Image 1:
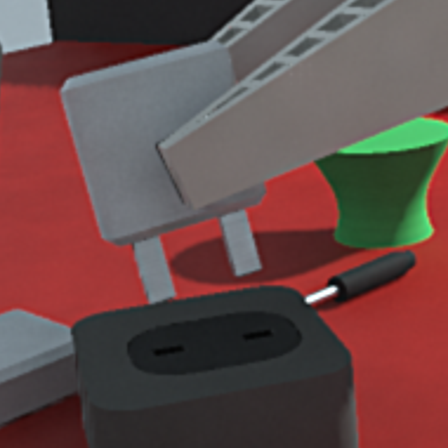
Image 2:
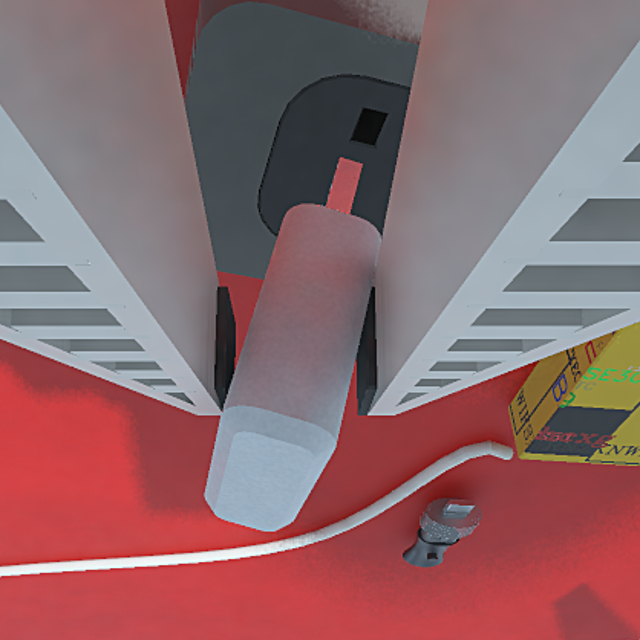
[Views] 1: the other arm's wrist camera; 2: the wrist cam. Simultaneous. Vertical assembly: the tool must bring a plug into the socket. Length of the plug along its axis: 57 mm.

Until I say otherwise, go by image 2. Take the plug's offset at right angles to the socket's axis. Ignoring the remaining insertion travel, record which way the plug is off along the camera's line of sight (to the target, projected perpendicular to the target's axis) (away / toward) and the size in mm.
Toward, 1.5 mm
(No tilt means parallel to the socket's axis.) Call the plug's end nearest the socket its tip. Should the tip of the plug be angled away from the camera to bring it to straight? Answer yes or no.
yes
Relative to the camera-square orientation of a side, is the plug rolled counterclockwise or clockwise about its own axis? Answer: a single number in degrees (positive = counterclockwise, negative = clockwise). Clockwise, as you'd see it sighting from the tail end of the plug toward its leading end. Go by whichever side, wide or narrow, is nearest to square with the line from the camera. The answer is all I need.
-2
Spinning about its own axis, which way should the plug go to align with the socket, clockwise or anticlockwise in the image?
It should go clockwise.
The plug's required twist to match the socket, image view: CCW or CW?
CW
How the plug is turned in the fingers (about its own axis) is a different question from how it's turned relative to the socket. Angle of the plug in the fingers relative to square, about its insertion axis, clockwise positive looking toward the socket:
+11°
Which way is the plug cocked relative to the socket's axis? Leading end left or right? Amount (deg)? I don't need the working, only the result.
Right, 14 degrees
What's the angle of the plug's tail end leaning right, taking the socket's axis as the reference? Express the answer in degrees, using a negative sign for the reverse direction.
-14
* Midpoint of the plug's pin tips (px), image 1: (205, 287)
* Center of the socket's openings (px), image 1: (214, 341)
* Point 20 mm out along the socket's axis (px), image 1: (206, 263)
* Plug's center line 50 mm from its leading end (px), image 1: (148, 86)
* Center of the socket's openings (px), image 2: (350, 176)
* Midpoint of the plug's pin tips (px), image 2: (332, 215)
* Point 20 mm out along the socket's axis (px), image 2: (355, 247)
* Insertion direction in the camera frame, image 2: [-0.01, -0.83, 0.56]
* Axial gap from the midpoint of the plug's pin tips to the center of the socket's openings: 12.7 mm
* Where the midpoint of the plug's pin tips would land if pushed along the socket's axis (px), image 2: (330, 172)
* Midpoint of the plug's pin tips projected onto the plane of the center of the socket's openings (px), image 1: (210, 335)
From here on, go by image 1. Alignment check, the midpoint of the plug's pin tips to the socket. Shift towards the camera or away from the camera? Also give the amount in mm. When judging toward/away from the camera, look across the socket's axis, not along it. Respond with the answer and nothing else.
Towards, 4.0 mm
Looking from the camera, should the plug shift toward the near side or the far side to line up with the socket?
Near side
